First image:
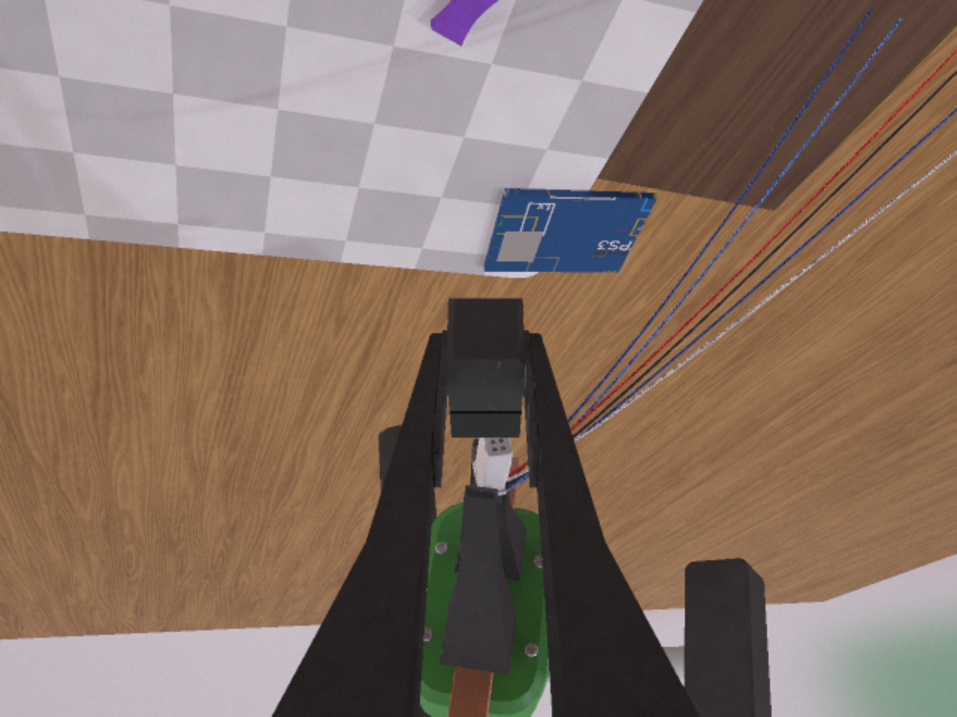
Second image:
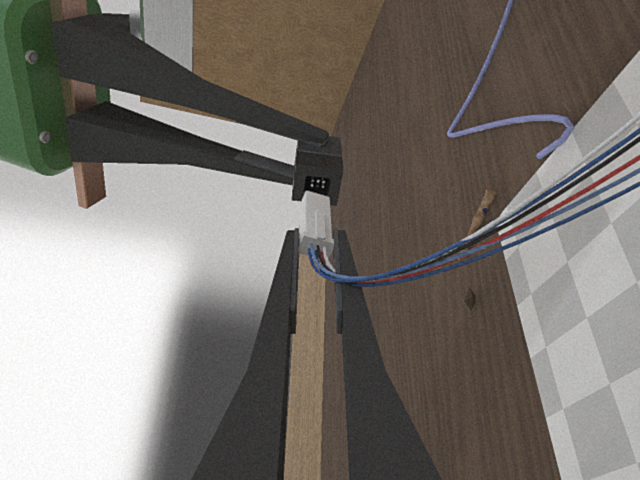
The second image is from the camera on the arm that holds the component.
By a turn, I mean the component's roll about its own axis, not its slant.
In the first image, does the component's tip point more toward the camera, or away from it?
Toward
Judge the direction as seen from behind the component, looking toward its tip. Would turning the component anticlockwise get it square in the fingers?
Yes
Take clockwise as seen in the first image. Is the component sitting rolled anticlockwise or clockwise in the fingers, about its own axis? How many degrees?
Anticlockwise, 20°
